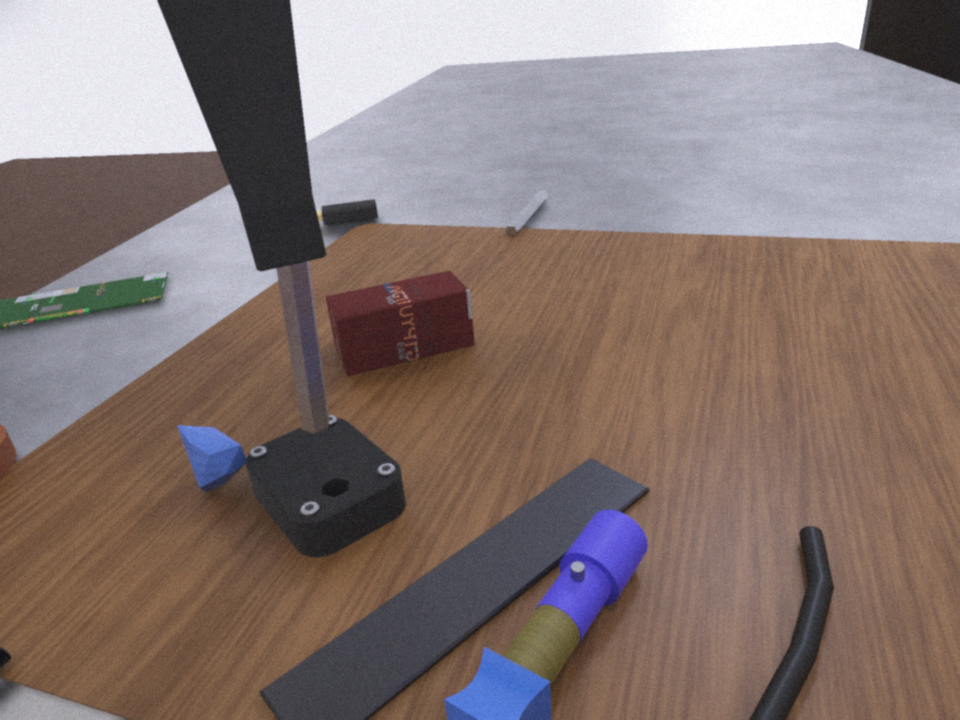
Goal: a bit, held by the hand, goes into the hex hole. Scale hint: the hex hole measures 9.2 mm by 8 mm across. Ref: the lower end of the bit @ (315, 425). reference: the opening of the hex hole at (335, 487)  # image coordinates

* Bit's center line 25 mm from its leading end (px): (305, 353)
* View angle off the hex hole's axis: 53 degrees
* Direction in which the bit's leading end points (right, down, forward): [-0.03, 0.82, 0.58]
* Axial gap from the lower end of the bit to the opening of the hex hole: 22.3 mm
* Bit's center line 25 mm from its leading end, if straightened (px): (298, 348)
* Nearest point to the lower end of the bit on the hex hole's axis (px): (321, 426)
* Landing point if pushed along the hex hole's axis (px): (329, 485)
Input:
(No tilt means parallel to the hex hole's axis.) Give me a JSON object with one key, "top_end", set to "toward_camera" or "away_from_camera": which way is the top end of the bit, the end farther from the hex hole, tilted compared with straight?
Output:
{"top_end": "toward_camera"}
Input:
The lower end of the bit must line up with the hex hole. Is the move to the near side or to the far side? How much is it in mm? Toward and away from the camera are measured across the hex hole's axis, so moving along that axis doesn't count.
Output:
Near side, 1.5 mm
